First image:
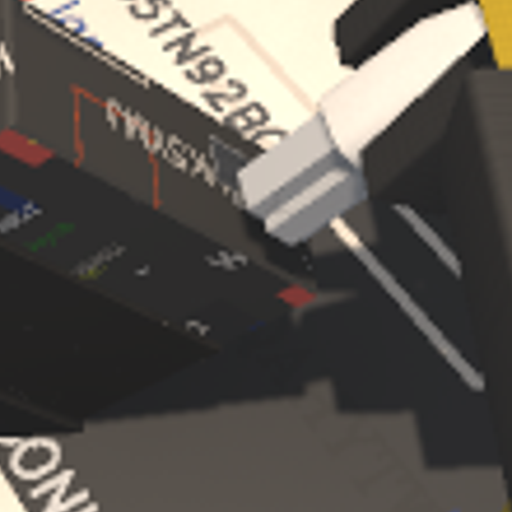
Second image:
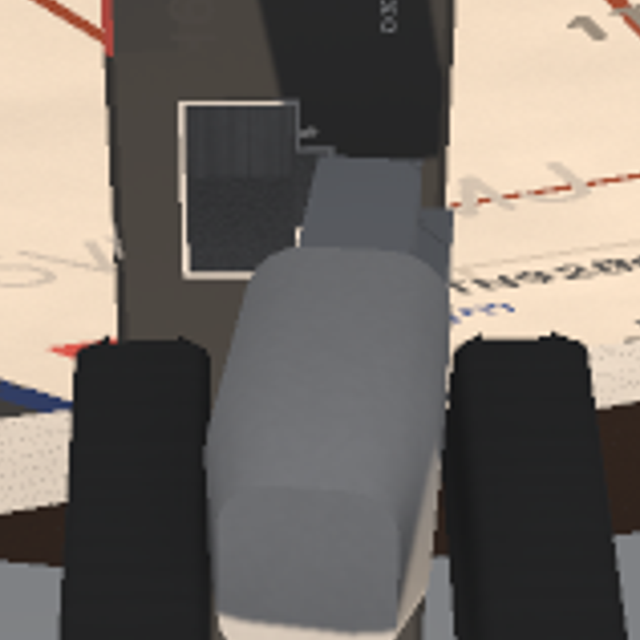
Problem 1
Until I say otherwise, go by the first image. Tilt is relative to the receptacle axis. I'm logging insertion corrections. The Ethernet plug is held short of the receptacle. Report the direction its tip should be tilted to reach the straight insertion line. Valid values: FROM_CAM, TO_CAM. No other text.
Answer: FROM_CAM
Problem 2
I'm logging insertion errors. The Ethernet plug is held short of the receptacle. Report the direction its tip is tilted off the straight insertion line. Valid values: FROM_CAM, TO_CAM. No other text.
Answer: TO_CAM
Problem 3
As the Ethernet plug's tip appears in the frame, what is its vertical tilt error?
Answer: Tip tilted down
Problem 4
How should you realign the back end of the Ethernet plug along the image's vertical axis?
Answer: Tilt it down
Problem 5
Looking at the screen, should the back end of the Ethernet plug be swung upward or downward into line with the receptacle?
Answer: downward
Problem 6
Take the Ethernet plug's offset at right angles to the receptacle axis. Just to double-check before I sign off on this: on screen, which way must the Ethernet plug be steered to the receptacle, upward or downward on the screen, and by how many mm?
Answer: Upward, 5.6 mm
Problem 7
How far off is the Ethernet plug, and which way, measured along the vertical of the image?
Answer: 5.6 mm toward the bottom
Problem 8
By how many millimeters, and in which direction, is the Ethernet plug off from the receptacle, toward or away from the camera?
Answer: 6.4 mm toward the camera
